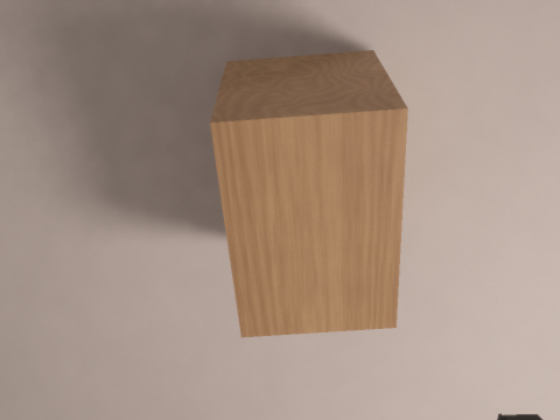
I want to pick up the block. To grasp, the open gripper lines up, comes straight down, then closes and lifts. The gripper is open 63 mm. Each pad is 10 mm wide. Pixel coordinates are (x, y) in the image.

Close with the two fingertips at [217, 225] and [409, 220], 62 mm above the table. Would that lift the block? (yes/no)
yes
